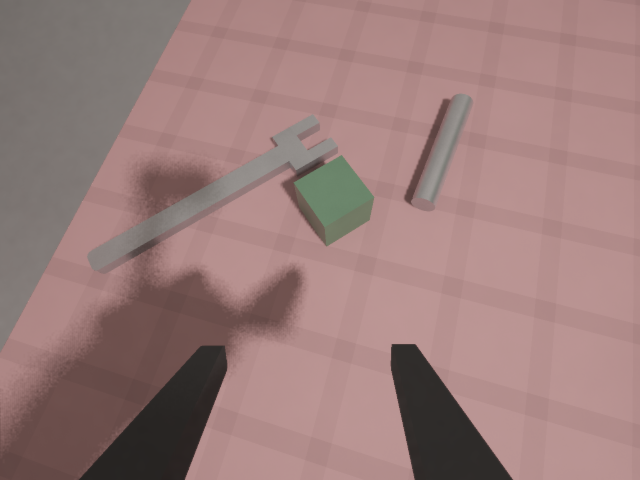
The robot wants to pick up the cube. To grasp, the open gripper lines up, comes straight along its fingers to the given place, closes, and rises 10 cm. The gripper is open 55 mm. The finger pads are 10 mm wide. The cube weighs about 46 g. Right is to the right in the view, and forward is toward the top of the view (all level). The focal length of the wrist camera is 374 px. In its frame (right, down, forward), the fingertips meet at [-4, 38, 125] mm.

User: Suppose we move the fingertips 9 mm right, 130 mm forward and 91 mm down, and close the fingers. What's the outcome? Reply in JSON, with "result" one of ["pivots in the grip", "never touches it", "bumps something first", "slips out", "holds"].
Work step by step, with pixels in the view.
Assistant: Open fingertips: [292, 163] and [373, 160]
Their height above the table: 30 mm
Way in: clear.
The fingers overlap it by 13 mm from their tips.
They meet a corner or a slope.
That's too steep for friction to hold.
Answer: {"result": "slips out"}

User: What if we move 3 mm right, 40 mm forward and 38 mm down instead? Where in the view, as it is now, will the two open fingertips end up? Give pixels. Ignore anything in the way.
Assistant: [261, 270] and [380, 268]

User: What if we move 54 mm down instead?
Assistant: [258, 361] and [375, 360]

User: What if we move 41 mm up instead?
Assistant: [177, 346] and [414, 344]

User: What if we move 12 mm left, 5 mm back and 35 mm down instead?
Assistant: [220, 371] and [351, 371]

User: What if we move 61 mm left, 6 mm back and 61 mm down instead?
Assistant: [136, 374] and [247, 373]

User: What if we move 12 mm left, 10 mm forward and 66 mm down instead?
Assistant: [240, 341] and [348, 340]
